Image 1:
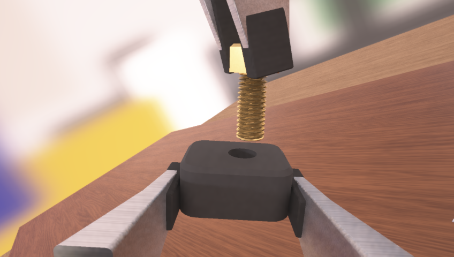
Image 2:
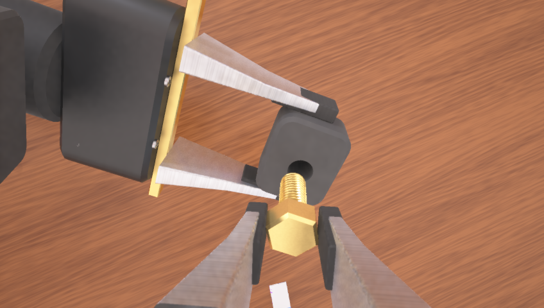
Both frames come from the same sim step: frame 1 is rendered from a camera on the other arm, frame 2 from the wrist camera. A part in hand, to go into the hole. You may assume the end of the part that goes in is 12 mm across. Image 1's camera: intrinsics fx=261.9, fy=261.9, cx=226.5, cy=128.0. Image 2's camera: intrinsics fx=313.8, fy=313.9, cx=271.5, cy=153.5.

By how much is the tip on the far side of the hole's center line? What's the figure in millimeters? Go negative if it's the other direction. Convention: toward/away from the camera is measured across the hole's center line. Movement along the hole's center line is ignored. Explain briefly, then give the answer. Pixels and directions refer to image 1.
Image 1: tip at (250, 137), hole at (242, 153)
Image 2: tip at (292, 182), hole at (300, 171)
Let g be the gap along the axis, d the offset away from image 1's camera, and s the offset to the right in image 1
s ≈ 2.8 mm
In image 1 it looks 6.8 mm out along the axis: 0.94 g + 0.34 d = 6.8
In image 2 it looks -3.6 mm across the axis (right is positive): 0.89 d - 0.46 s = -3.6
Solving: g = 8.2 mm, d = -2.6 mm
=> -2.6

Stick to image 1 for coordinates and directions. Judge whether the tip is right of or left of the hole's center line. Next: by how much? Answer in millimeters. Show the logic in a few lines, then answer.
Tip at (250, 137), hole at (242, 153)
Gap along the axis ≈ 8.2 mm
Pushed straight in, it lands at (248, 155)
Its miss has a component of 6.4 px right
Scale that way ≈ 2.3 px/mm
Offset = 6.4 / 2.3 = 2.8 mm
=> 2.8 mm right
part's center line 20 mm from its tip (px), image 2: (292, 208)
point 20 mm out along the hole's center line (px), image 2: (300, 195)
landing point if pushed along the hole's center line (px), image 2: (293, 173)

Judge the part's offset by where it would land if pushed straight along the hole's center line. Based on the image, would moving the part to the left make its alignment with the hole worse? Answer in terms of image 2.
Yes
